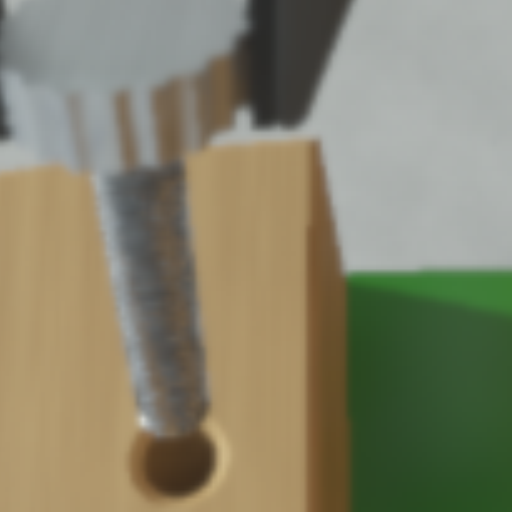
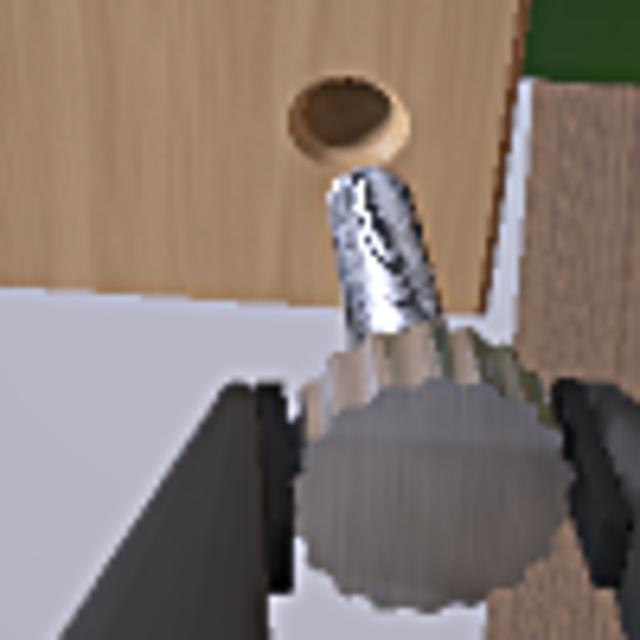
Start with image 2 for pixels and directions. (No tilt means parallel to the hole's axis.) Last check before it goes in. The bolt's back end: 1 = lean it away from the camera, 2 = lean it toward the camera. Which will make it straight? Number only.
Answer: 1
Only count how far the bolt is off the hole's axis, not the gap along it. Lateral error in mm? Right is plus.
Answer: 3 mm
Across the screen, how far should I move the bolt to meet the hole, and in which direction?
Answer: 3 mm to the left
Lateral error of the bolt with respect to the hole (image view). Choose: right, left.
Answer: Right
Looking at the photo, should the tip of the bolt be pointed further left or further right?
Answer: It should be pointed further right.
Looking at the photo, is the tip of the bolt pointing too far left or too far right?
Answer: It's pointing too far left.
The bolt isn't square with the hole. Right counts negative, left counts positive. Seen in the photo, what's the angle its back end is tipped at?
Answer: -6°
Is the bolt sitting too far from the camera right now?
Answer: No
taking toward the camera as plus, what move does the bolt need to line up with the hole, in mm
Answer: -2 mm
